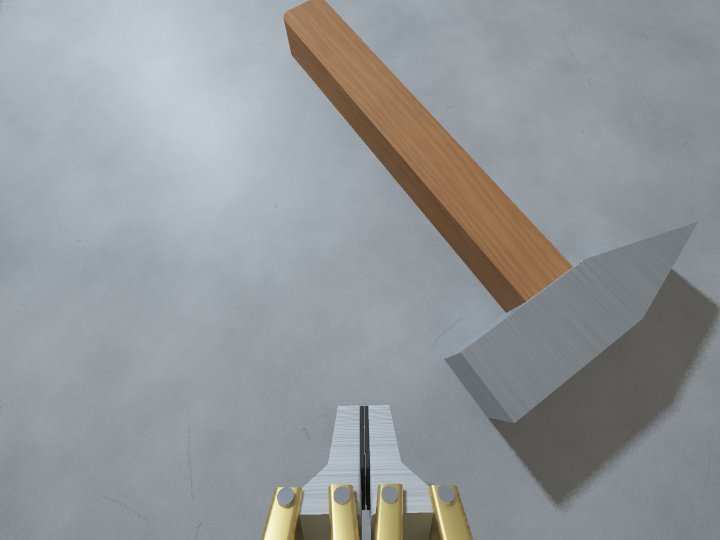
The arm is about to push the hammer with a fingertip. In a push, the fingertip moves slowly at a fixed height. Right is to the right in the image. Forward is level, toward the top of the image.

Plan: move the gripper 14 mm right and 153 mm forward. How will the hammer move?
It slides, and turns clockwise by about 10° (seen from above).
